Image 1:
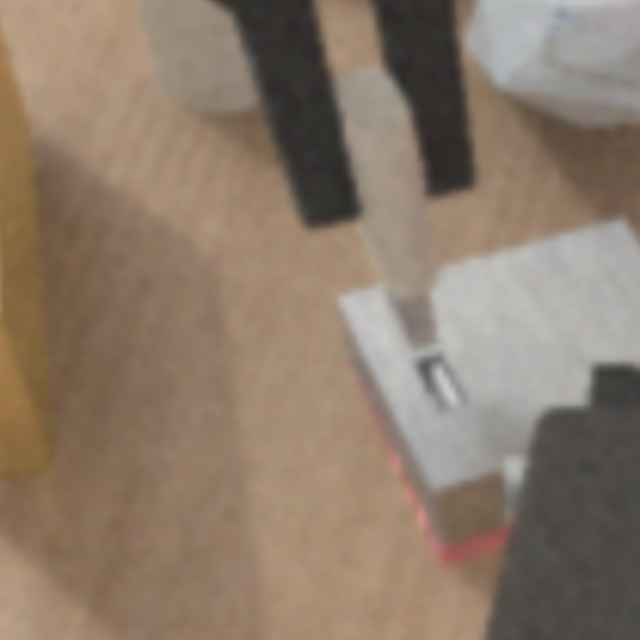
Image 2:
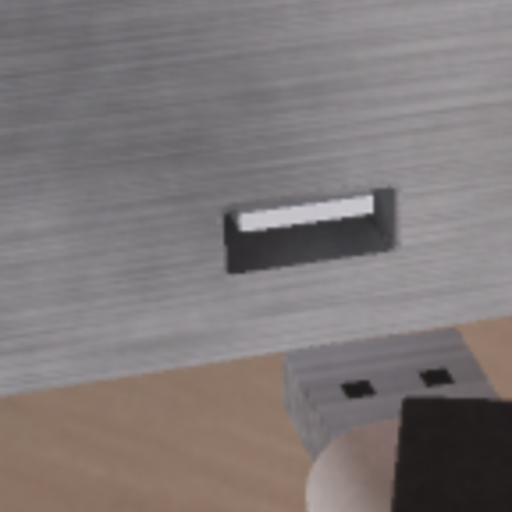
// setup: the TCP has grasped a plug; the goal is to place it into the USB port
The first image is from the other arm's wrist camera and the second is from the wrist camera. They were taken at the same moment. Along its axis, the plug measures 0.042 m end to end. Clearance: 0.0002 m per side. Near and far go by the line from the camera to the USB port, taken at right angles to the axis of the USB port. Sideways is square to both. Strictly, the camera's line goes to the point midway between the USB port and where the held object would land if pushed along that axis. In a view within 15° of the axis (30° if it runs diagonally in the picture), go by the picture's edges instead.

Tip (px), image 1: [413, 324]
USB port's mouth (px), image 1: [439, 381]
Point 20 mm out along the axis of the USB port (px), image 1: [430, 288]
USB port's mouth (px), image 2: [311, 230]
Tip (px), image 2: [369, 365]
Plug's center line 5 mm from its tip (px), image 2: [392, 406]
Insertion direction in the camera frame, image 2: [-0.35, -0.58, 0.73]
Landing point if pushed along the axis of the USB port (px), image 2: [306, 273]
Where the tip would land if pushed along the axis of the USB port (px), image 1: [420, 385]
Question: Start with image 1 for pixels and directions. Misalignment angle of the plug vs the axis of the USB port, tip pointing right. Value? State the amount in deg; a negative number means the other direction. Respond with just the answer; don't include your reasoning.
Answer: 3
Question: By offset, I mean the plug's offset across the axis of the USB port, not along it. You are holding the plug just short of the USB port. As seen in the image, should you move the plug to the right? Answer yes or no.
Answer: Yes
